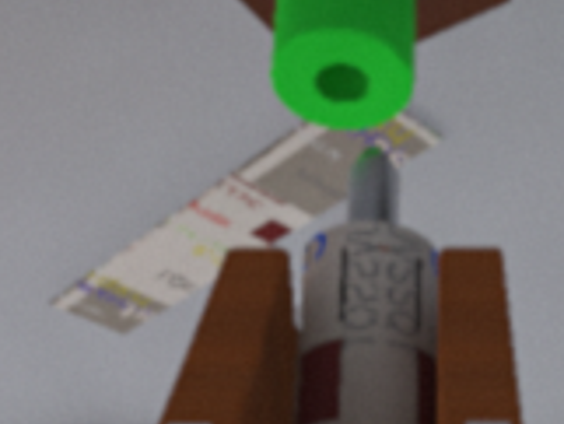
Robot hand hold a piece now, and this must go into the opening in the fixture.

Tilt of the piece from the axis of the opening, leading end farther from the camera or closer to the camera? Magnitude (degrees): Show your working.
Leading end at [374, 154]
30 mm back along its center line: [367, 408]
If it were straight, that would be at [367, 408]
The difference has a component of 0.0 px closer to the camera
At about 4.5 px/mm, that's 0.0 / 4.5 = 0.0 mm
Its rear end leans asin(0.0 / 30) = 0° that way
Answer: 0°
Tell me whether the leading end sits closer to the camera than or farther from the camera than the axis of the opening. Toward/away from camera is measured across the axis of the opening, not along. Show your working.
Leading end at [374, 154], opening at [342, 84]
Gap along the axis ≈ 10.5 mm
Pushed straight in, it lands at [377, 79]
Its miss has a component of 7.5 px closer to the camera
Scale that way ≈ 6.34 px/mm
Offset = 7.5 / 6.34 = 1.2 mm
Answer: closer
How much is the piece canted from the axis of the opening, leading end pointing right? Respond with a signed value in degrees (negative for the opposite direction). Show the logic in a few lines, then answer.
Leading end at [374, 154]
30 mm back along its center line: [367, 408]
If it were straight, that would be at [367, 408]
The difference has a component of 0.0 px left
At about 10.65 px/mm, that's 0.0 / 10.65 = 0.0 mm
Its rear end leans asin(0.0 / 30) = 0° that way
Answer: 0
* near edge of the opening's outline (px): [343, 64]
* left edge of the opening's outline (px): [314, 82]
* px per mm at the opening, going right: 9.0
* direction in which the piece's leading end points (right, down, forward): [-0.01, -0.90, 0.44]
